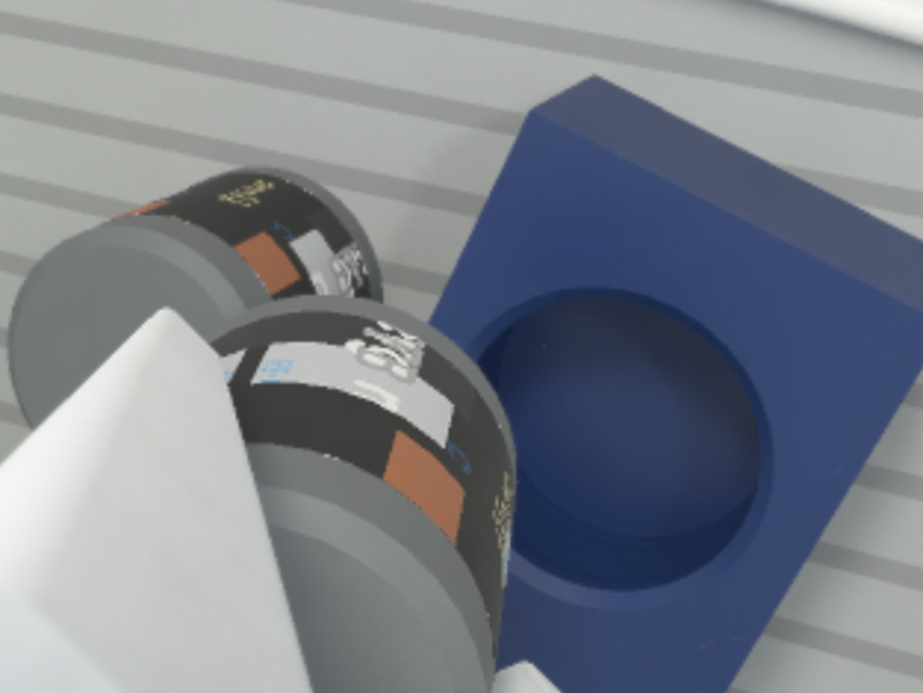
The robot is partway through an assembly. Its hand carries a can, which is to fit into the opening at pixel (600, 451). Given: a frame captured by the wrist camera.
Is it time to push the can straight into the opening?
Not yet. Swing the can's rear end 12° left and 4° toward the top of the picture, pivoting on its leading end. Shift the can 17 mm right and 12 mm toward the bottom of the picture. Then push it straight in.
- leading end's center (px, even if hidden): [335, 458]
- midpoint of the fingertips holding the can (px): [300, 577]
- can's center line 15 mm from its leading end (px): [312, 526]
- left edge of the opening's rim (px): [452, 432]
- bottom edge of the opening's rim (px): [594, 594]
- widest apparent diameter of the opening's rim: 314 px
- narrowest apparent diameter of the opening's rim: 284 px
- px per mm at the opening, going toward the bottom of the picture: 8.0
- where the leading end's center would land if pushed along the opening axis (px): [466, 342]
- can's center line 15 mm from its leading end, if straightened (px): [277, 511]
